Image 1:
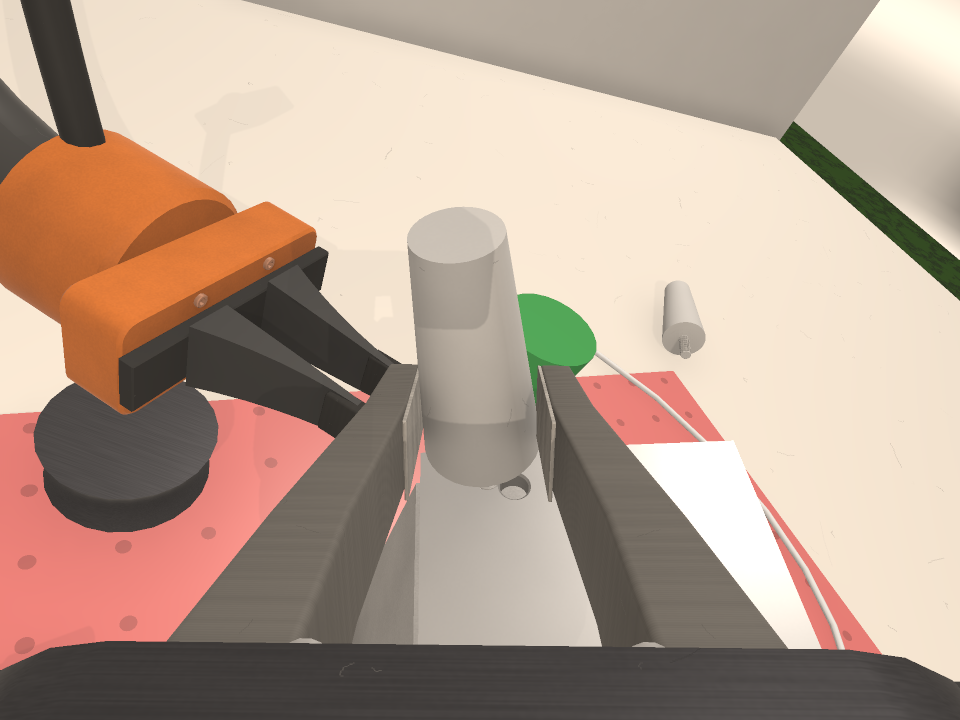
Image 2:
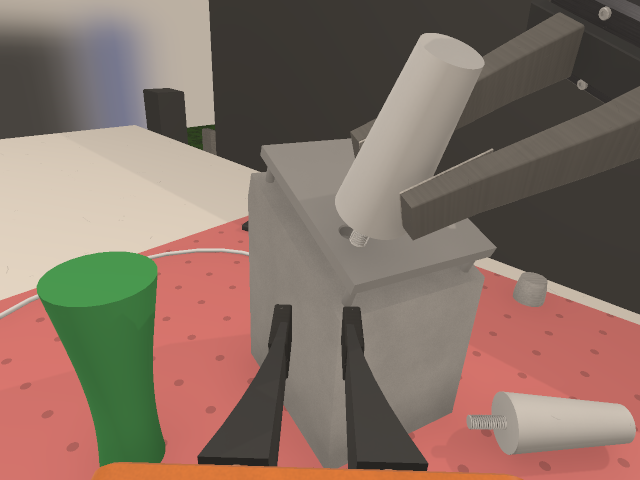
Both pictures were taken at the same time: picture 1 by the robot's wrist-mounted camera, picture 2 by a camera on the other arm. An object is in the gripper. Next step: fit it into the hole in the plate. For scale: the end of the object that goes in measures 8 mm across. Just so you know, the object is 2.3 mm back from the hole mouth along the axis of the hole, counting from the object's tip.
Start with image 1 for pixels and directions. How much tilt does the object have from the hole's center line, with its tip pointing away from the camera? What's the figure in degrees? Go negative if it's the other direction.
1
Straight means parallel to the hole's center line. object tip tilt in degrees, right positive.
5
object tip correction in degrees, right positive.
-5
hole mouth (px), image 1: (514, 485)
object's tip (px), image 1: (487, 479)
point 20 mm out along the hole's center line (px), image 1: (517, 445)
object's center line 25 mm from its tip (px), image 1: (480, 427)
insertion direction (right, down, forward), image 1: [-0.01, 0.72, 0.70]
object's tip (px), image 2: (357, 241)
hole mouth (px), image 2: (349, 232)
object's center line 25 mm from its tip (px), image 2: (377, 201)
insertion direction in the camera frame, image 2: [-0.22, 0.71, 0.67]
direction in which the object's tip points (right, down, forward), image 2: [-0.26, 0.65, 0.72]
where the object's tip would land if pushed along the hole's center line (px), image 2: (356, 244)
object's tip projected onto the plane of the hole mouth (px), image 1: (487, 484)
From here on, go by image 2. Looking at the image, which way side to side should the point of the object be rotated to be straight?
Right
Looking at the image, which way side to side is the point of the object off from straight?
Left
